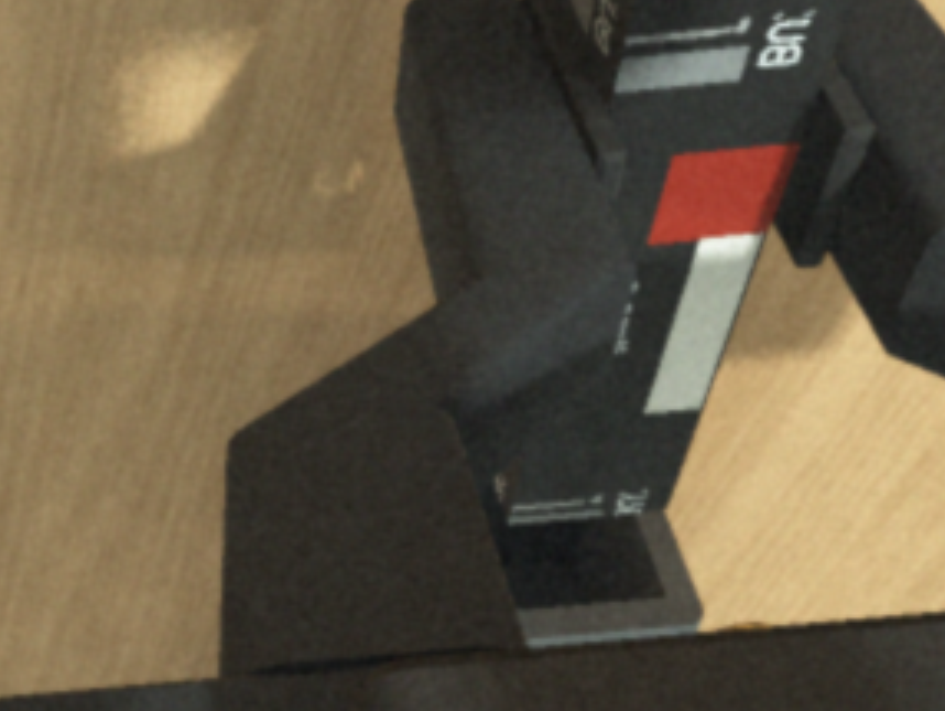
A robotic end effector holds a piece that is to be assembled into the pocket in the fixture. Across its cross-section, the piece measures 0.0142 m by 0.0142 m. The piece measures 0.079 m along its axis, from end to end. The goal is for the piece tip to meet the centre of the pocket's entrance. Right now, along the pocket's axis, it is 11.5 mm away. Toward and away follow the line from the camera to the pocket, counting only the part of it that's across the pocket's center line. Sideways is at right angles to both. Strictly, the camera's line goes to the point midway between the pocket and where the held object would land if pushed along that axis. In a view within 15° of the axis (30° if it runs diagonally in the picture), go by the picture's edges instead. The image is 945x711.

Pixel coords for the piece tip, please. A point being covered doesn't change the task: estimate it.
(563, 452)
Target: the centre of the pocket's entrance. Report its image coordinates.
(548, 526)
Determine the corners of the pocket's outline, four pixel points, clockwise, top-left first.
(439, 460), (608, 444), (667, 597), (484, 613)
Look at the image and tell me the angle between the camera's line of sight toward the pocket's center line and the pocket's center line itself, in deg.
33.0°
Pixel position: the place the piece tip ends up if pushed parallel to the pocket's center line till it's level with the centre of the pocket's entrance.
(545, 519)
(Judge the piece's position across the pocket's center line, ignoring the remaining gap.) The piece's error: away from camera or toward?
Away from the camera.
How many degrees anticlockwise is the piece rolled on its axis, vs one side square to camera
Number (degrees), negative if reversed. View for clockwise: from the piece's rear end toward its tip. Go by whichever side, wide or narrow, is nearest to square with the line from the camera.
28.6
